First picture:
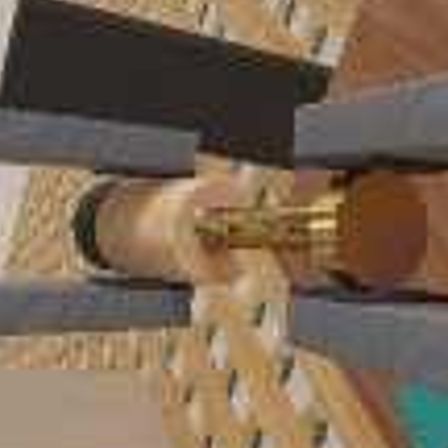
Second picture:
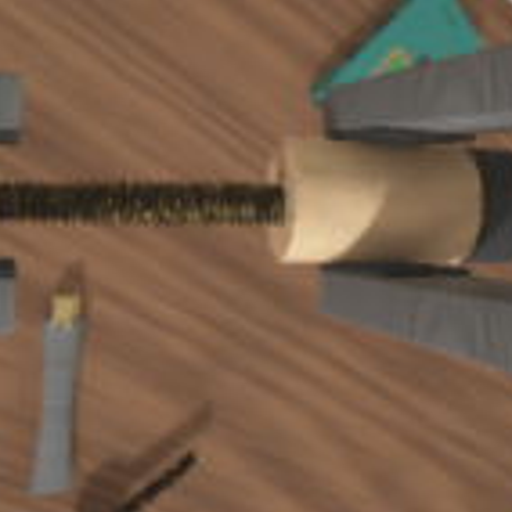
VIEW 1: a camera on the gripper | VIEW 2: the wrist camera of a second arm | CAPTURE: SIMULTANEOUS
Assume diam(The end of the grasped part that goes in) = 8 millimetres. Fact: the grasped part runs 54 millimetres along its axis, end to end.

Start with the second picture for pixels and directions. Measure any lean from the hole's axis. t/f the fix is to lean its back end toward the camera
false
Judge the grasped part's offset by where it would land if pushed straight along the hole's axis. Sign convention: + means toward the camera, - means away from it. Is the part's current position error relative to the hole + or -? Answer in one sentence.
The error is +.
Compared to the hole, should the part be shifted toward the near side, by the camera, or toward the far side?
Toward the far side, 2.9 mm.
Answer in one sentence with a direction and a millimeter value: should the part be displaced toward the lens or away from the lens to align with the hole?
It should be displaced 2.9 mm away from the lens.
